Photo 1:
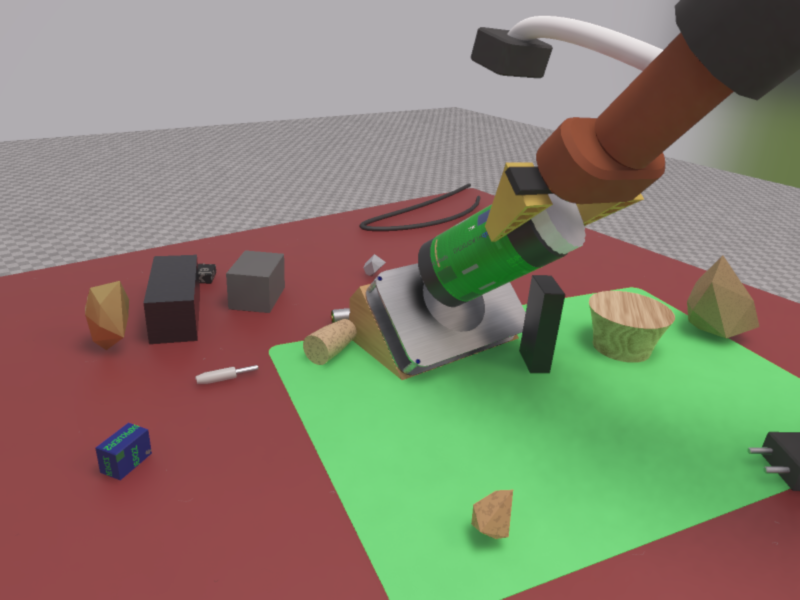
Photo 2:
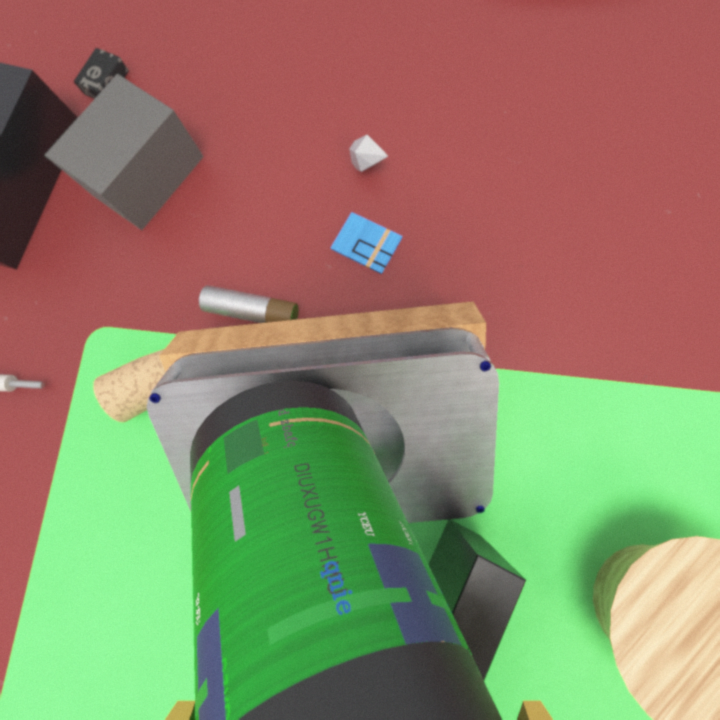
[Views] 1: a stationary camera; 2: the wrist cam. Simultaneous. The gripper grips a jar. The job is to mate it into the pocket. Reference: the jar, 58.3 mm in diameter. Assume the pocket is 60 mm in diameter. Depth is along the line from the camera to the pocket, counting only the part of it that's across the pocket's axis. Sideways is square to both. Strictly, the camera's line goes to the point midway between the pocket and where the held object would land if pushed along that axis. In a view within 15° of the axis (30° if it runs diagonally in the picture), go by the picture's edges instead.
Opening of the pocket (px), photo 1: (454, 298)
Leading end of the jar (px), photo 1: (440, 274)
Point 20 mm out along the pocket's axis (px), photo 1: (467, 288)
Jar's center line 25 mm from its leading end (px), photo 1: (464, 262)
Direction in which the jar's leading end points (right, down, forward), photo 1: [-0.70, 0.36, 0.62]
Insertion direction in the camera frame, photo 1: [-0.43, 0.43, 0.79]
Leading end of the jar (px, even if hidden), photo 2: (278, 445)
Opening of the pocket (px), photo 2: (330, 451)
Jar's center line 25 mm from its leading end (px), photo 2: (292, 500)
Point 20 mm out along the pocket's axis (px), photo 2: (327, 488)
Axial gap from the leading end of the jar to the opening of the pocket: 16 mm
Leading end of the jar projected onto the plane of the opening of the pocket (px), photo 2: (285, 418)
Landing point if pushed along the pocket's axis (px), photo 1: (431, 283)
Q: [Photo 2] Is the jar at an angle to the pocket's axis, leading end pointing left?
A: Yes
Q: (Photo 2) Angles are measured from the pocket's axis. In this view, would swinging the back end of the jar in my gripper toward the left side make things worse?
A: No
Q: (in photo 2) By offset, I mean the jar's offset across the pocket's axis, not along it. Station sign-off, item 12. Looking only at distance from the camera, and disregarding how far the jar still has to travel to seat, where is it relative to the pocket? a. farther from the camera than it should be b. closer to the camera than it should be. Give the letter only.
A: b
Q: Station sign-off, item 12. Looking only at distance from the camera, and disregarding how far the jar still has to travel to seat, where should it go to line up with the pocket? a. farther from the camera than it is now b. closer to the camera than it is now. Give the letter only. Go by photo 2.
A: a
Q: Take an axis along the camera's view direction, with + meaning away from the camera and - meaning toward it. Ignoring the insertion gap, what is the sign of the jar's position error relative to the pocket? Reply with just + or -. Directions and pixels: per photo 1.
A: -
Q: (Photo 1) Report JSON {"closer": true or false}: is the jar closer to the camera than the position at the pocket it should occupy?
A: {"closer": true}
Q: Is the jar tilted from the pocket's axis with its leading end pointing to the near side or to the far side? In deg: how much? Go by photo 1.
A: 14 deg to the near side
